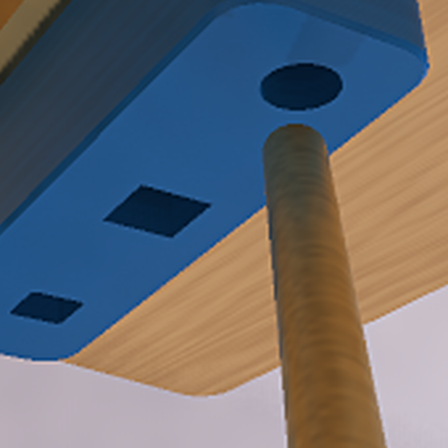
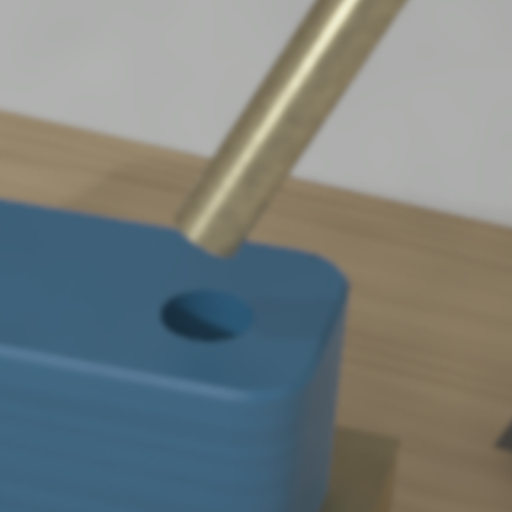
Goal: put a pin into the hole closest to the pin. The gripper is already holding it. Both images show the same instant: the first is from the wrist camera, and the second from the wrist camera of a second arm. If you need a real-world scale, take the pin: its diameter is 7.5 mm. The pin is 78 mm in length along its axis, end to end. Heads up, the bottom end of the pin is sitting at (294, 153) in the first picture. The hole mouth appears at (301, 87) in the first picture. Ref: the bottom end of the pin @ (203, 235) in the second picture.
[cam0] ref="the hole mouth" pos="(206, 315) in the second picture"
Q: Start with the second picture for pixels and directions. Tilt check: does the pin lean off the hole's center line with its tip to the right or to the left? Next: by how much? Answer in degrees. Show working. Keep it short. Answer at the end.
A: Tip at (203, 235)
20 mm back along its center line: (315, 68)
If it were straight, that would be at (213, 52)
The difference has a component of 104.3 px to the right
At about 10.46 px/mm, that's 104.3 / 10.46 = 10.0 mm
Its back end leans asin(10.0 / 20) = 30° that way, so its tip points to the left
Final answer: 30° left
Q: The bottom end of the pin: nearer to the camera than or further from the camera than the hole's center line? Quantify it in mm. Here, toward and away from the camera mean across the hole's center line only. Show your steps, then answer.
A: The second picture: tip at (203, 235), hole at (206, 315)
The first picture: tip at (294, 153), hole at (301, 87)
Let g be the gap along the axis, d the offset away from the second picture's camera, and s the offset to the right in the second picture
s ≈ -0.8 mm
In the second picture it looks 8.0 mm out along the axis: 0.84 g + 0.54 d = 8.0
In the first picture it looks -1.4 mm across the axis (right is positive): -0.92 d + 0.4 s = -1.4
Solving: g = 8.8 mm, d = 1.2 mm
Final answer: 1.2 mm further
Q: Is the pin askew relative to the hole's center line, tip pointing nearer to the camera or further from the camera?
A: Nearer
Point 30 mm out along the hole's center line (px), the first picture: (323, 330)
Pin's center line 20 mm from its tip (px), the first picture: (307, 245)
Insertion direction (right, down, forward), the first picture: [-0.03, -0.76, 0.65]
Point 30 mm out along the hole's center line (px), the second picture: (221, 45)
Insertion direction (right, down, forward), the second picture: [0.01, 0.76, 0.65]
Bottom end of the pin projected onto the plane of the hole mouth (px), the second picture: (199, 308)
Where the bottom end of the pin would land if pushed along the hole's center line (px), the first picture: (289, 89)
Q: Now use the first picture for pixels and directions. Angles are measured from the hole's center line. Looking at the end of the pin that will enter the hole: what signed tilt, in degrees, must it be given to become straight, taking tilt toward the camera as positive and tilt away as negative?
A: 32°
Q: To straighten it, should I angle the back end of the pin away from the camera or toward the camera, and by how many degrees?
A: Away from the camera, 32 degrees
